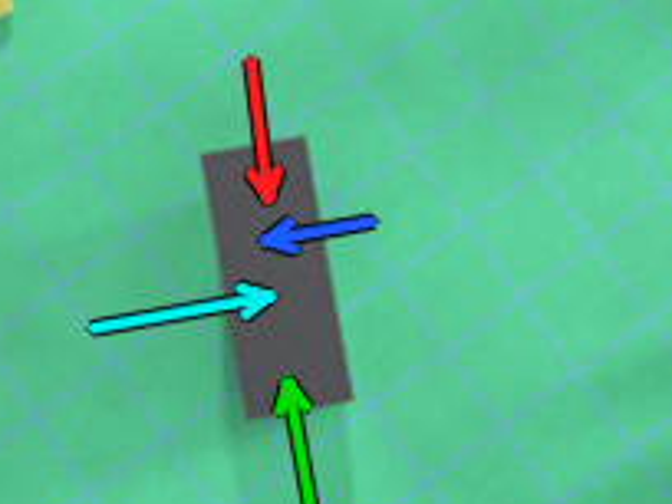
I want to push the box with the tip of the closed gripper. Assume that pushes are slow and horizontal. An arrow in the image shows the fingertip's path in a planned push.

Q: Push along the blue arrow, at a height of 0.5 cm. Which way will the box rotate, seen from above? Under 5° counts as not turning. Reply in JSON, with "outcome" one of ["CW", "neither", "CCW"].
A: {"outcome": "CCW"}
